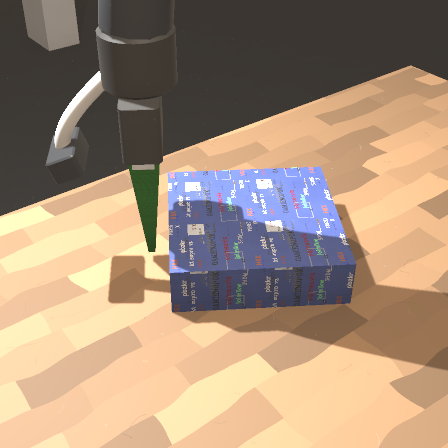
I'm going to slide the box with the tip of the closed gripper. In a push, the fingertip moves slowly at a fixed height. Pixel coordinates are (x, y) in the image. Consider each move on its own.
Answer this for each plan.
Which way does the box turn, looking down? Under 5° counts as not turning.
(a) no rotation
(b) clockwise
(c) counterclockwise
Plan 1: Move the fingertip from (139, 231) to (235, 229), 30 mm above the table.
a
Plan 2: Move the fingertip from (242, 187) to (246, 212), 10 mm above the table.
a
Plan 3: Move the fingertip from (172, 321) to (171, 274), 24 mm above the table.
b
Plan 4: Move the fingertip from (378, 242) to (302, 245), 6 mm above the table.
a
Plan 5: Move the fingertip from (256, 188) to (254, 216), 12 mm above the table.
a
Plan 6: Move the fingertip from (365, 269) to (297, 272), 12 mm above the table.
b
